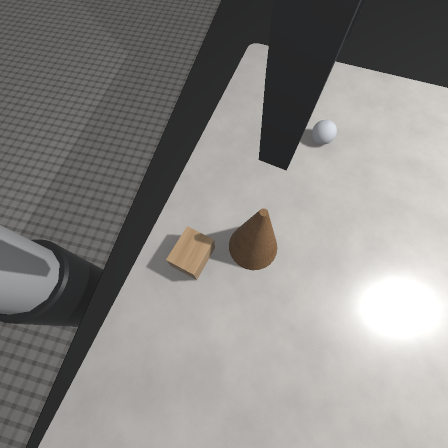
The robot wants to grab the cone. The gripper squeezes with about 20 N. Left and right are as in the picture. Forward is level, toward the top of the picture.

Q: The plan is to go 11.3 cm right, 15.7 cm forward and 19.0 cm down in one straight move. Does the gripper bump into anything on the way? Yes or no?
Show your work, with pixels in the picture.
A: Path of the gripper's tip: [310, 88] to [335, 127]
Height above the table: 20.4 cm to 1.4 cm
Nothing is in the way.
Answer: No
